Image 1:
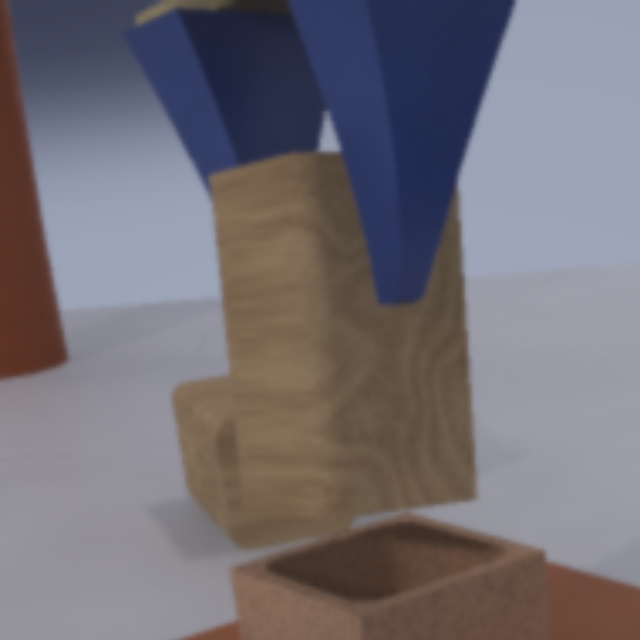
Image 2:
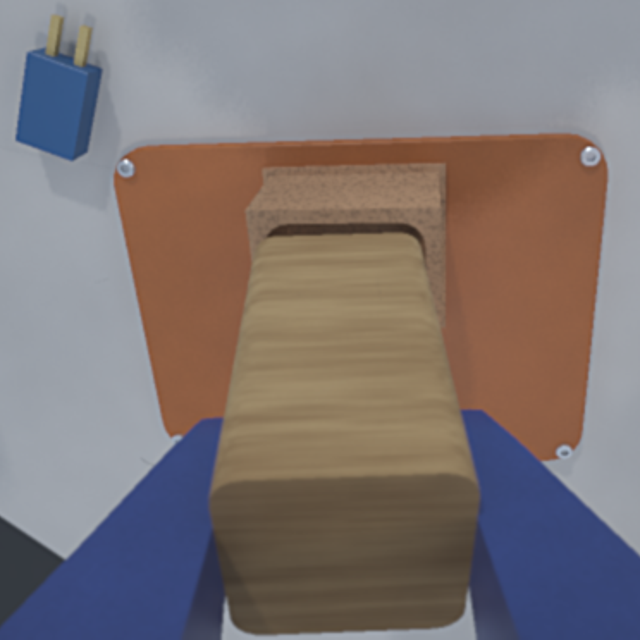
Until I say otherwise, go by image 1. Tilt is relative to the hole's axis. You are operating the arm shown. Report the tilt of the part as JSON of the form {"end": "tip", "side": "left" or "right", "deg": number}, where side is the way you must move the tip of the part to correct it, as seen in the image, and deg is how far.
{"end": "tip", "side": "right", "deg": 2}

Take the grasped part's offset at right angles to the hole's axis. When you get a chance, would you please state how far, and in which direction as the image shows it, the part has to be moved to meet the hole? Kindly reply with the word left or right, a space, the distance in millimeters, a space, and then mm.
right 3.9 mm

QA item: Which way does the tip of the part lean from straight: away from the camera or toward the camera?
The tip leans 10° toward the camera.

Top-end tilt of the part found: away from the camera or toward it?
The top end is tilted 10° away from the camera.

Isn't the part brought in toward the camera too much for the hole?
Yes

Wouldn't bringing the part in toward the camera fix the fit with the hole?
No

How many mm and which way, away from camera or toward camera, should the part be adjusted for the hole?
2.8 mm away from the camera.
